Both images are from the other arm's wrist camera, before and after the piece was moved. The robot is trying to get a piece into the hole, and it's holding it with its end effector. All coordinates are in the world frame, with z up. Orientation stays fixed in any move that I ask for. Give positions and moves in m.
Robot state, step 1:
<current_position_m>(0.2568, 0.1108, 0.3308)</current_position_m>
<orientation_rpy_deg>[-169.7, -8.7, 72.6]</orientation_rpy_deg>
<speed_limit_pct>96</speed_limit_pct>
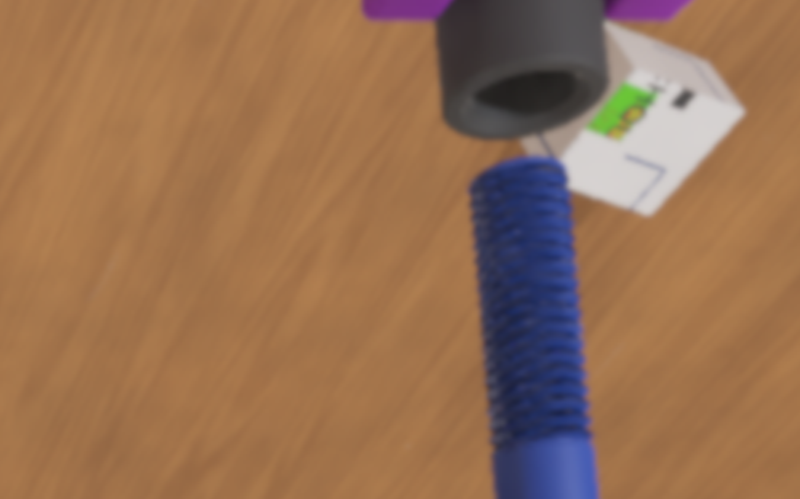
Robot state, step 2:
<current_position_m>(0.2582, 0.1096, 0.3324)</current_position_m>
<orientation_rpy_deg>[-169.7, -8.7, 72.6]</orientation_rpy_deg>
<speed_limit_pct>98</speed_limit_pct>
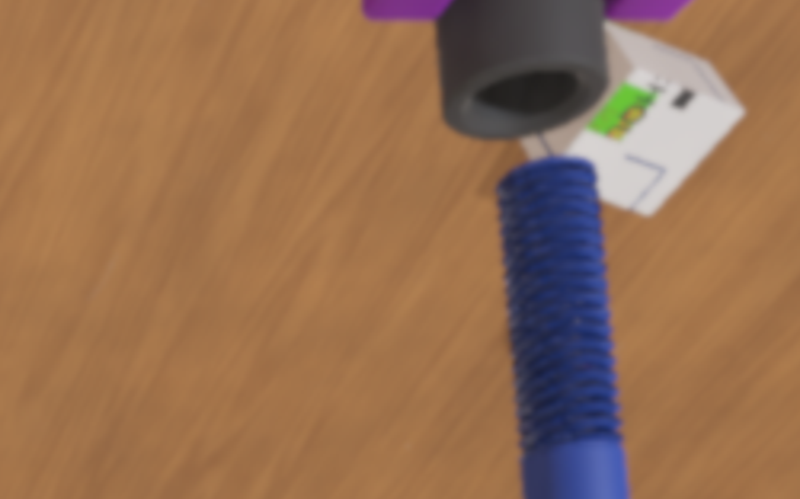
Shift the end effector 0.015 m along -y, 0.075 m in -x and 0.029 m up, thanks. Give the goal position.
(0.1832, 0.0946, 0.3614)
